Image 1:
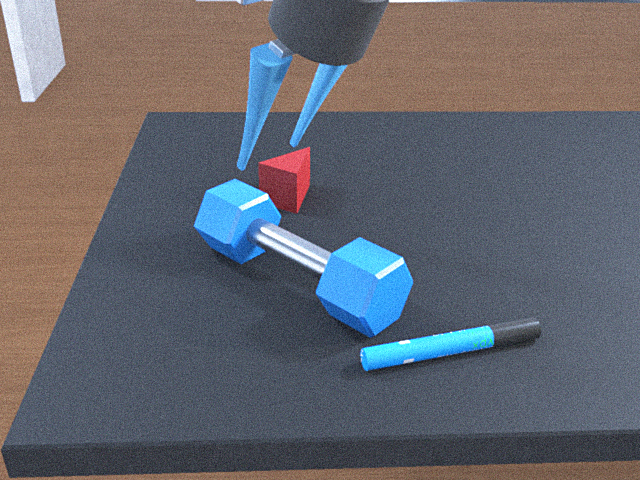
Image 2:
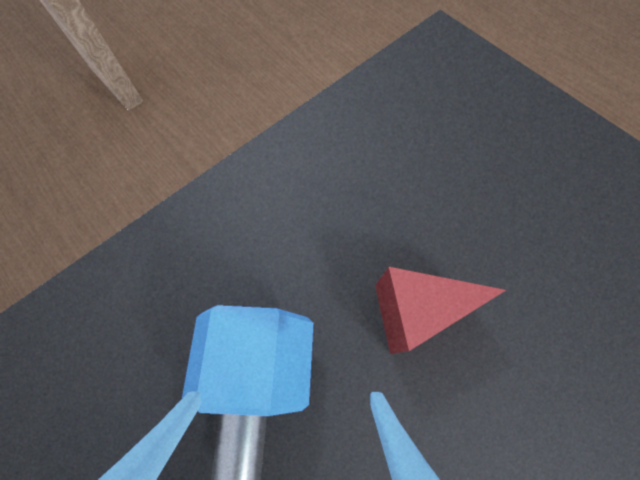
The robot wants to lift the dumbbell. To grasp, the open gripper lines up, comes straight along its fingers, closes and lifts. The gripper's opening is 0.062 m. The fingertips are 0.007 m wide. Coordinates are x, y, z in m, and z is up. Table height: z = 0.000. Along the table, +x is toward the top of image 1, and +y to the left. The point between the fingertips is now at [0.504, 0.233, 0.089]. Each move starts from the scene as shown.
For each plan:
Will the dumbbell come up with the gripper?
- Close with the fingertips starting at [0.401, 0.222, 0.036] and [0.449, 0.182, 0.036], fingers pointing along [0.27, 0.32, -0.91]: No
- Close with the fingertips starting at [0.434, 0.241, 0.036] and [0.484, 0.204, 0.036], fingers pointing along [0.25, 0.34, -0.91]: No
